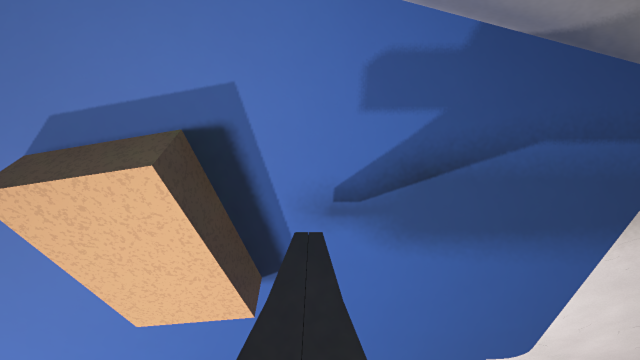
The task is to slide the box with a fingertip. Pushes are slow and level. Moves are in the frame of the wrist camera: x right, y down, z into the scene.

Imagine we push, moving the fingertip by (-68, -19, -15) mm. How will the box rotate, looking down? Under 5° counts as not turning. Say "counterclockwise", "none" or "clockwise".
counterclockwise
